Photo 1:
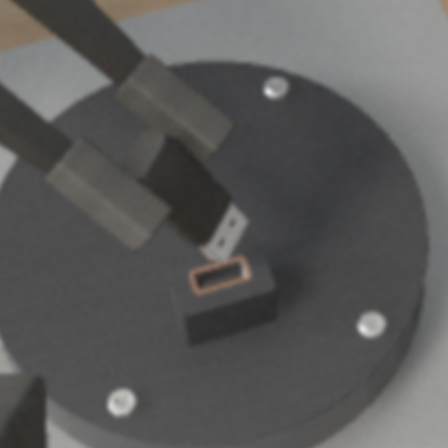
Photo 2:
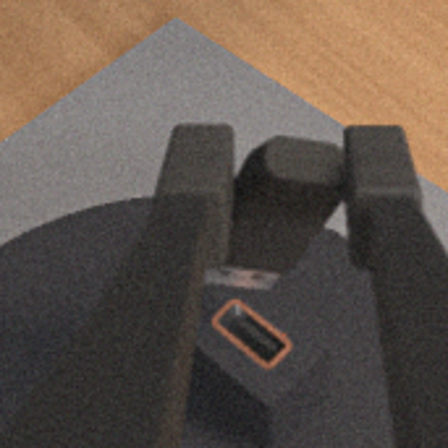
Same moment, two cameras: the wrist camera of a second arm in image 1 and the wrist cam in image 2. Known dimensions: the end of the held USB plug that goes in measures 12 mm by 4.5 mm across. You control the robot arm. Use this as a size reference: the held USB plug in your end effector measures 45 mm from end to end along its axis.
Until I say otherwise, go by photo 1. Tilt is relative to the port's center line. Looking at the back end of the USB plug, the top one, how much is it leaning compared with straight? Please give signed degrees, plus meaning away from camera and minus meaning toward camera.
-3°
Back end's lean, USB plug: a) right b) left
b
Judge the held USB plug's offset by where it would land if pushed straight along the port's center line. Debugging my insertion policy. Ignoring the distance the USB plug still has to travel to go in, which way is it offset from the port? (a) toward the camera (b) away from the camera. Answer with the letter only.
b
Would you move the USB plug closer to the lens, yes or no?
Yes
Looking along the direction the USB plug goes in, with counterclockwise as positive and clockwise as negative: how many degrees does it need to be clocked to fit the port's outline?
-41°
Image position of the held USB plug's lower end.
(229, 239)
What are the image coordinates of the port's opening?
(220, 275)
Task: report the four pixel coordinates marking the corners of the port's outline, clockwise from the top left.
(192, 274), (241, 259), (247, 276), (198, 290)
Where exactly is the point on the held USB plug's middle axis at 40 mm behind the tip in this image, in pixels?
(154, 164)
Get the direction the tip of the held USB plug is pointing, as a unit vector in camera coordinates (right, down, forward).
[0.33, 0.47, 0.82]
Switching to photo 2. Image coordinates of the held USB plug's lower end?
(234, 273)
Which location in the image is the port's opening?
(251, 333)
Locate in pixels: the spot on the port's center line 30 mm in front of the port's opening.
(247, 227)
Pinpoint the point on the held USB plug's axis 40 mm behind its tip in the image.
(296, 175)
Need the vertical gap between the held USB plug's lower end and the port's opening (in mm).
14.8 mm
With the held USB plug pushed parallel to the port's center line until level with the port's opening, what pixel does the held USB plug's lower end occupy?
(236, 322)
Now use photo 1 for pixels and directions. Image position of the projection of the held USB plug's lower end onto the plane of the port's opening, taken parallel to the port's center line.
(232, 270)
